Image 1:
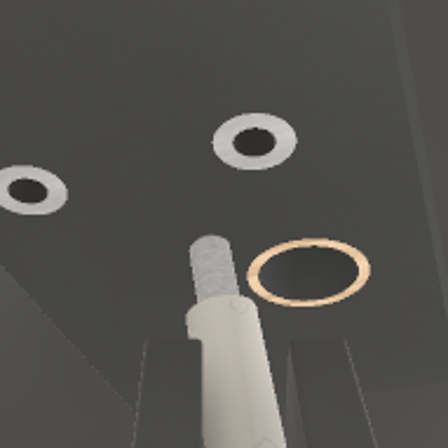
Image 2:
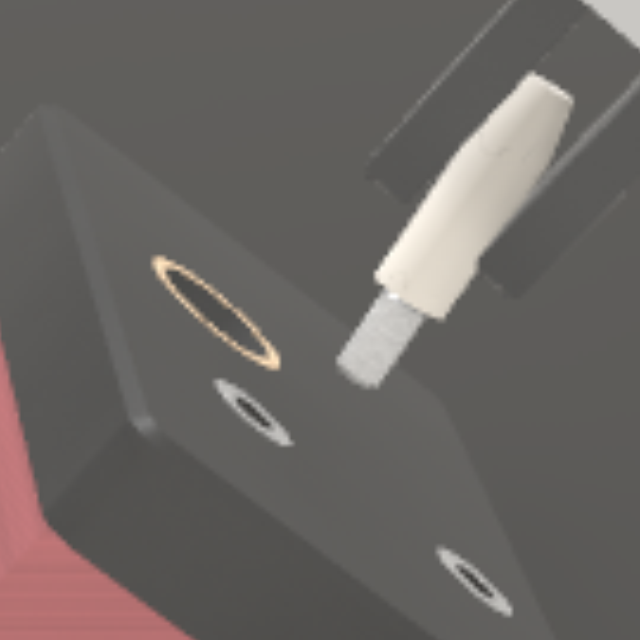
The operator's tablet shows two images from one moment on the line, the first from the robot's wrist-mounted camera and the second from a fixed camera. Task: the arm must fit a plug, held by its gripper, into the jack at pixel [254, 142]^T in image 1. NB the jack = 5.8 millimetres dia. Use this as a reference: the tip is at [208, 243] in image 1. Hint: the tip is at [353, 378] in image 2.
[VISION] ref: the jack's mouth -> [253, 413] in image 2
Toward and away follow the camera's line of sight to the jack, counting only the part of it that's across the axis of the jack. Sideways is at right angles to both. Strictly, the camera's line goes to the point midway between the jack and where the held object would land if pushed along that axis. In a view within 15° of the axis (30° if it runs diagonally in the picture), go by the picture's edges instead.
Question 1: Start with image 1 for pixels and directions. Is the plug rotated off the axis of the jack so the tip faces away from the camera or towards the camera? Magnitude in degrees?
0.5° towards

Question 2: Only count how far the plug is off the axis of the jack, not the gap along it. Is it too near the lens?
No

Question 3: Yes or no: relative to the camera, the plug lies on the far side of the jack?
Yes

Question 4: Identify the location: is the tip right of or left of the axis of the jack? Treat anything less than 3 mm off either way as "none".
left

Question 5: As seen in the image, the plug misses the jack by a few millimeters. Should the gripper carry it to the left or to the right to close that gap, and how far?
To the right, 6.6 mm
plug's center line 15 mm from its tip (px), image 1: [226, 342]
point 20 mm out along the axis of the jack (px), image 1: [262, 270]
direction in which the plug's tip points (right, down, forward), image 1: [-0.14, -0.73, 0.66]
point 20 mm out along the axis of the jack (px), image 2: [375, 278]
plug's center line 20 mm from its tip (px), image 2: [454, 229]
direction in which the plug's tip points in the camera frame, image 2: [-0.48, 0.79, 0.37]
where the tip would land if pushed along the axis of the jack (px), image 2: [304, 432]
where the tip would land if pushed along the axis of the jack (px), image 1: [208, 195]

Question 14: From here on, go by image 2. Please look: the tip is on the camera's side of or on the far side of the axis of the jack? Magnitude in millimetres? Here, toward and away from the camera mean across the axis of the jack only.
11.5 mm to the far side
